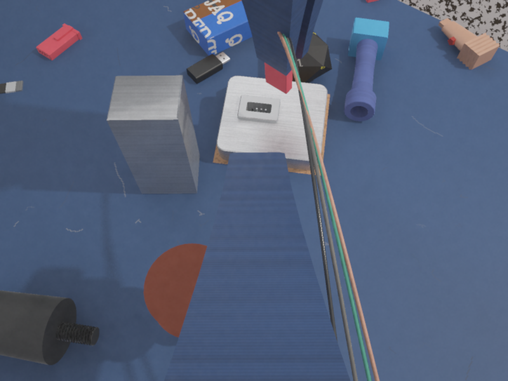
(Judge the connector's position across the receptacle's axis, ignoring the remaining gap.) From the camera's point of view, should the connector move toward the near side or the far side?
Toward the far side.
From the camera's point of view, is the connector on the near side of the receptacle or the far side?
The near side.
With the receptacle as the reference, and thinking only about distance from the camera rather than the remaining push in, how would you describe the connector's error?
Closer to the camera than the target
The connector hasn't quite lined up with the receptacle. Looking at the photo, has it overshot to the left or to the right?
It has overshot to the right.
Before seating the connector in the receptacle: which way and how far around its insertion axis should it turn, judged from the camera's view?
counterclockwise 30°
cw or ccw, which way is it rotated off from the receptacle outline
cw
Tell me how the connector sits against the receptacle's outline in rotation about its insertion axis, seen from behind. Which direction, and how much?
Clockwise, 30 degrees
